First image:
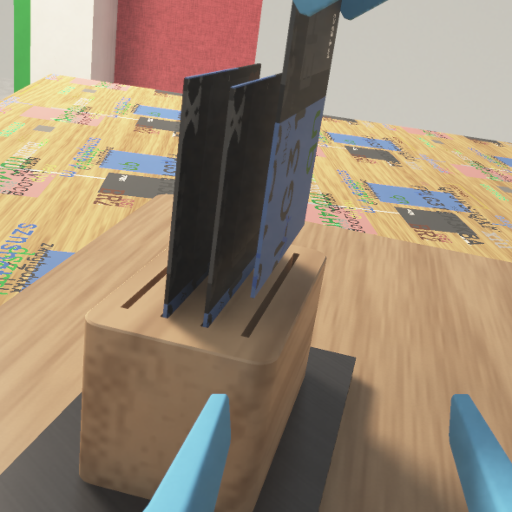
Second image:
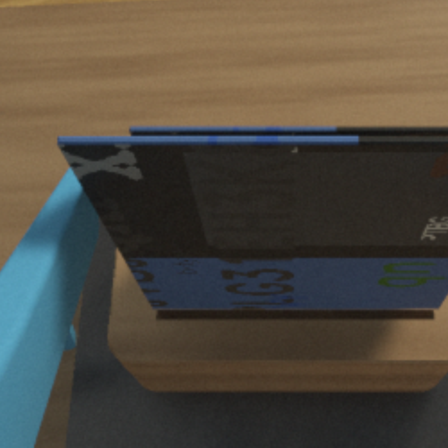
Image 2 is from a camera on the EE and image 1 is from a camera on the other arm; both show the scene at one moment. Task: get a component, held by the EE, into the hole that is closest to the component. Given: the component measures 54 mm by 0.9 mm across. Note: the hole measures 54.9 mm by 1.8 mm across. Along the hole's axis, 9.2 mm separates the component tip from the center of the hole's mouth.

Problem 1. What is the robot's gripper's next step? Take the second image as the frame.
It's lined up and straight, so push it straight in.
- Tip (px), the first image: (281, 256)
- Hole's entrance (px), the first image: (274, 288)
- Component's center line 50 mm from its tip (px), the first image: (313, 50)
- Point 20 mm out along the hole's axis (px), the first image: (286, 215)
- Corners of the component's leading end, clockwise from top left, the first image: (300, 226), (303, 226), (256, 296), (252, 295)
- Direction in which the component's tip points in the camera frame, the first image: [-0.17, 0.92, 0.36]
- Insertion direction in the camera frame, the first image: [-0.17, 0.92, 0.36]
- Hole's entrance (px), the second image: (295, 314)
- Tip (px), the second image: (295, 306)
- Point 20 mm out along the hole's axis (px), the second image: (296, 291)
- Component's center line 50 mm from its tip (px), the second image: (298, 231)
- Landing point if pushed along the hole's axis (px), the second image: (295, 316)
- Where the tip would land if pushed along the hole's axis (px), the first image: (276, 288)
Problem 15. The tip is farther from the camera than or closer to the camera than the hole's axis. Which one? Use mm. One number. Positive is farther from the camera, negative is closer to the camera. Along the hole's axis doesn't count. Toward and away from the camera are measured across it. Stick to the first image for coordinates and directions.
-0.1
